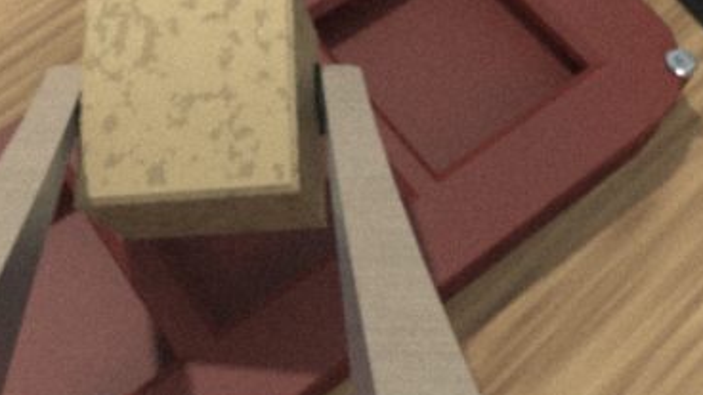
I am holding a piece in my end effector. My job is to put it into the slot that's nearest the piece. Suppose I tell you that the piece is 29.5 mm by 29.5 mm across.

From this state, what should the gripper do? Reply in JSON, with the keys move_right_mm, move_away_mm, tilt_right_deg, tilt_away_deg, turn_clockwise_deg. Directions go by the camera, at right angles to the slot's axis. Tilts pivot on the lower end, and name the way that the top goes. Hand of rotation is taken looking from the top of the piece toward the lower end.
{"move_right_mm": 3.4, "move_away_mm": 1.8, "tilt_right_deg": 13, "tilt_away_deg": 9, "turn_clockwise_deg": -35}
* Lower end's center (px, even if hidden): [226, 136]
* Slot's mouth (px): [249, 169]
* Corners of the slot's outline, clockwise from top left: [99, 146], [274, 39], [404, 194], [220, 324]
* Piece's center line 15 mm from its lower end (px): [201, 106]
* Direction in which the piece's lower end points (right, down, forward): [0.21, 0.43, 0.88]
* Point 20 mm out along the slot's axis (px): [248, 113]
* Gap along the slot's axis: 16.5 mm
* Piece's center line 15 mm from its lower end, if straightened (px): [224, 88]
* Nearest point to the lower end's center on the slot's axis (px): [248, 124]
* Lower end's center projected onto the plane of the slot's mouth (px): [229, 180]
